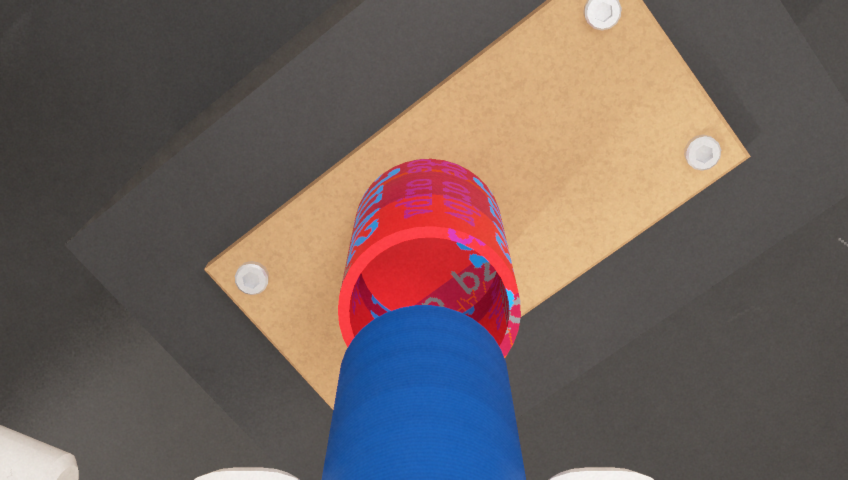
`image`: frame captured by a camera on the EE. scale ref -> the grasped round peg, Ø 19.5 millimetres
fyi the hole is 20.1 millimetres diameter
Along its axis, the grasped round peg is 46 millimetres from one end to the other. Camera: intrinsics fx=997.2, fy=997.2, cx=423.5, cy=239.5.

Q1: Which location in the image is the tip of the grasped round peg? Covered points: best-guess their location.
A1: (423, 382)
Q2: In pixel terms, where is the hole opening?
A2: (429, 312)
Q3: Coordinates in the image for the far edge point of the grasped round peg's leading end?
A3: (424, 455)
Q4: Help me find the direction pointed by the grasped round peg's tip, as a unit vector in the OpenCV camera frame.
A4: [0.00, -0.34, 0.94]
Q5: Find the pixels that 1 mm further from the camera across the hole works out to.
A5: 7.3
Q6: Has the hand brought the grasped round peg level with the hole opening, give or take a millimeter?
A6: No
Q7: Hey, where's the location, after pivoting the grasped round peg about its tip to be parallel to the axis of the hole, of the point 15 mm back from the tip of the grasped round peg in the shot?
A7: (423, 452)
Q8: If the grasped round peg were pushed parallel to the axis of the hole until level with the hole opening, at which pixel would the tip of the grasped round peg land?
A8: (423, 337)
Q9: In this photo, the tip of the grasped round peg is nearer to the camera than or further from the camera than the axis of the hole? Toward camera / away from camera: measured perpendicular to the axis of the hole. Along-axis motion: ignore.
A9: Further
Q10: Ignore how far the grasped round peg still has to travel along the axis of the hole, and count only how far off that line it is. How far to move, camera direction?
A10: 3 mm toward the camera.
